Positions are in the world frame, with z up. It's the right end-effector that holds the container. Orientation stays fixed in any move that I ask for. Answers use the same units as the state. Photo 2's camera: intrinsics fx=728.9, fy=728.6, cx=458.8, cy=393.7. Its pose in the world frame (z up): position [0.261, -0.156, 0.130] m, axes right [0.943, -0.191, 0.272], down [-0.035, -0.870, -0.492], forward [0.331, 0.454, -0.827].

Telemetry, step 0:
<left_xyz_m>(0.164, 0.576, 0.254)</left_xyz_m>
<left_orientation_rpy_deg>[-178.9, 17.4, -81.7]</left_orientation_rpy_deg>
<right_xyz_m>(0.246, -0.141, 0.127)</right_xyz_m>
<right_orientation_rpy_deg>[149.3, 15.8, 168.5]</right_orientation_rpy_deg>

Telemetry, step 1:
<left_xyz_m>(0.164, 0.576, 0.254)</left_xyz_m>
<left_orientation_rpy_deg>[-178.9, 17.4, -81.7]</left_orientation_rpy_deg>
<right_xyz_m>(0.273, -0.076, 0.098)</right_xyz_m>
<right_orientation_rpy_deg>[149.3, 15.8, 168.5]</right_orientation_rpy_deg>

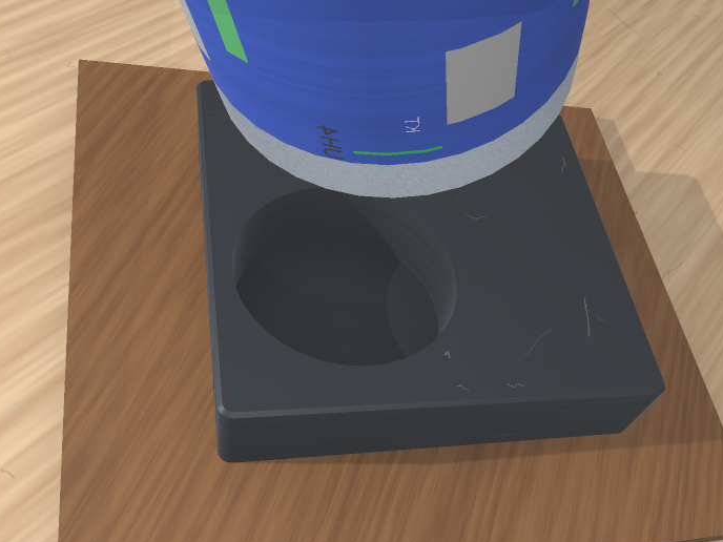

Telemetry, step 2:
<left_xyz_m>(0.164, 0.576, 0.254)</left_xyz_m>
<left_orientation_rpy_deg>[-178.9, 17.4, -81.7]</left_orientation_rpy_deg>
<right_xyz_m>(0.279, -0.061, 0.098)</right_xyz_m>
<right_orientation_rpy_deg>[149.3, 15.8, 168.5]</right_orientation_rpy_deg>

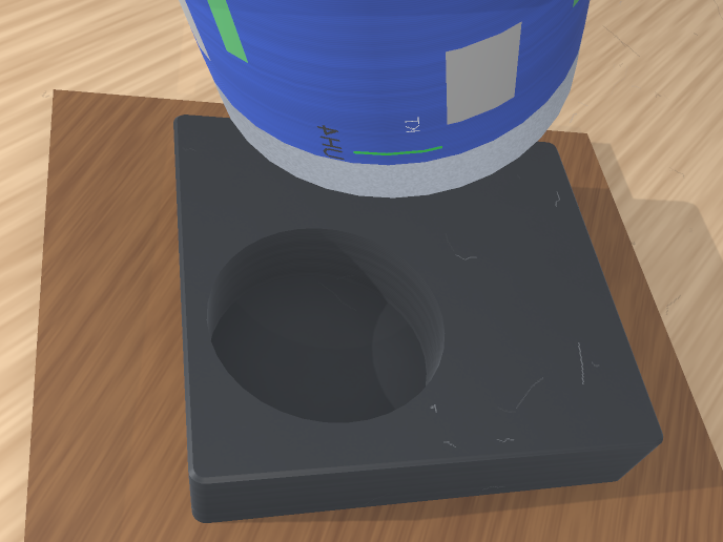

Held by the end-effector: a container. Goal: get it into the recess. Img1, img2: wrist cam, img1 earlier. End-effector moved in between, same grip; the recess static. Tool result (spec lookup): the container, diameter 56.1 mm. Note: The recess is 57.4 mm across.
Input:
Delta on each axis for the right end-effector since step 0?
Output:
(0.033, 0.080, -0.029)
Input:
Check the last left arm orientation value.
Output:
[-178.9, 17.4, -81.7]
